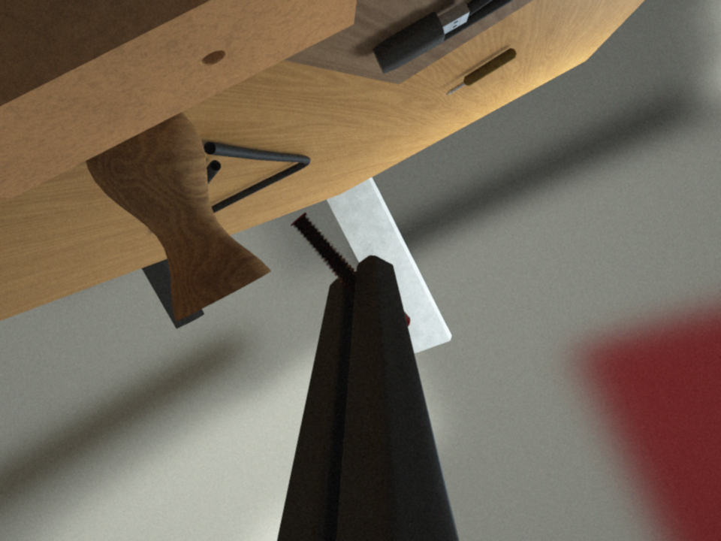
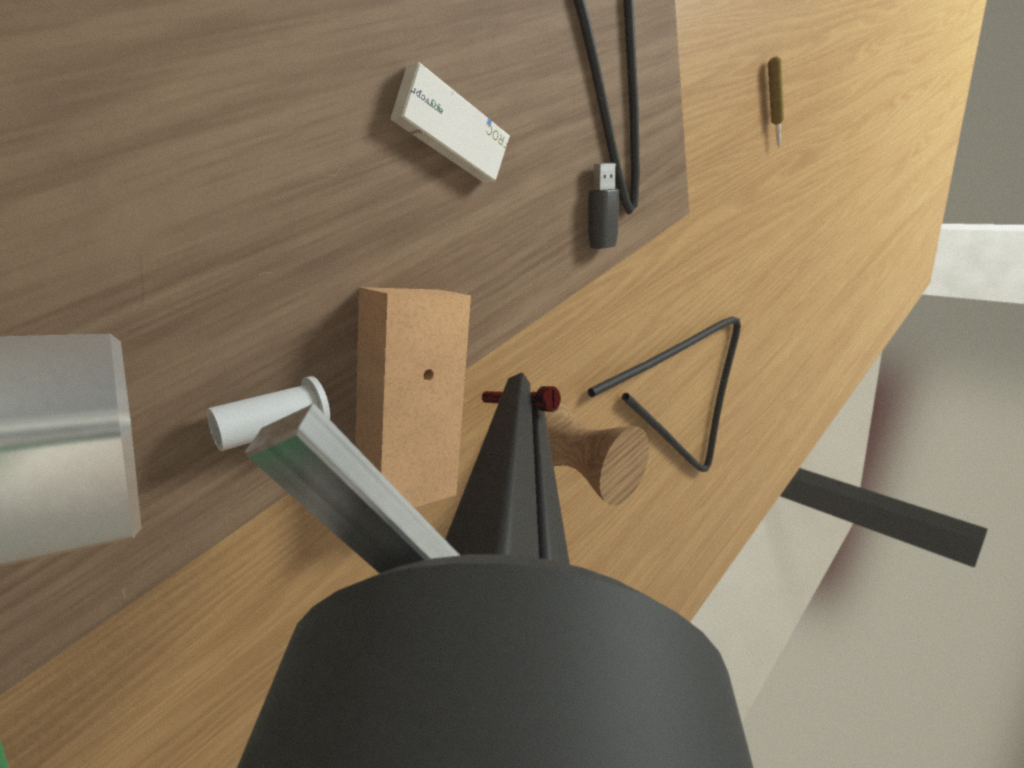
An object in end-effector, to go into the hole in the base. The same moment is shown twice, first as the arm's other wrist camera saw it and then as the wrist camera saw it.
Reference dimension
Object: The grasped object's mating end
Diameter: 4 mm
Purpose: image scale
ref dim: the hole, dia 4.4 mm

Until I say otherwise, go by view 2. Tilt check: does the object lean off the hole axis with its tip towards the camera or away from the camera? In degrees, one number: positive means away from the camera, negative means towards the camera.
4
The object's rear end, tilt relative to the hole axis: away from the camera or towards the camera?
towards
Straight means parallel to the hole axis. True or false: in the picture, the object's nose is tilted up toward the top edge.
False
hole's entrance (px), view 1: [213, 58]
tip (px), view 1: [297, 218]
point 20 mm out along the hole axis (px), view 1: [266, 158]
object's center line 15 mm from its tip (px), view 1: [349, 277]
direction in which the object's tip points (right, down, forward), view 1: [-0.65, -0.75, -0.13]
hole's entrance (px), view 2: [428, 375]
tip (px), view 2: [485, 397]
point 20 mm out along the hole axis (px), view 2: [461, 388]
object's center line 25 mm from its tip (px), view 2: [542, 398]
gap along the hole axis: 32.5 mm
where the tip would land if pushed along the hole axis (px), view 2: [428, 375]
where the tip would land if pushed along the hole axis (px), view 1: [213, 58]
